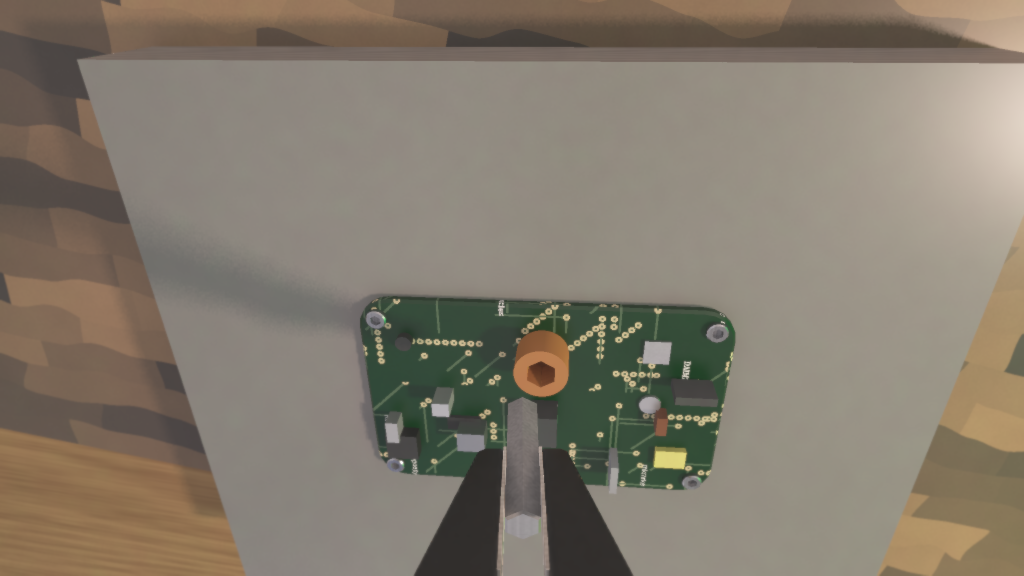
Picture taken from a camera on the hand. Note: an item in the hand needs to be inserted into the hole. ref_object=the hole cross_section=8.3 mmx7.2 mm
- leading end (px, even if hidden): [522, 409]
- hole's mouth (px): [540, 374]
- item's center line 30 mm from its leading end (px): [522, 512]
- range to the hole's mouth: 15.7 cm
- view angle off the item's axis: 38.9°
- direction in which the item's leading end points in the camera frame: [0.00, -0.47, 0.88]
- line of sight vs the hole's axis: 35.7°
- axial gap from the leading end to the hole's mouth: 17.6 mm
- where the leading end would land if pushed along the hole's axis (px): [528, 365]
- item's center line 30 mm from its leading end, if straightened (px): [509, 511]
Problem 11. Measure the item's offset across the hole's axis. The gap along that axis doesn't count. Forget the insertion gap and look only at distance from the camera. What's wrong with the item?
Too close to the camera.
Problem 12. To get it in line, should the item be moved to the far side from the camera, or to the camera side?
To the far side from the camera, 2.5 mm.
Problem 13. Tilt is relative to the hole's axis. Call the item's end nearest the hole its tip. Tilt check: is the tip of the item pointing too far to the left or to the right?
left
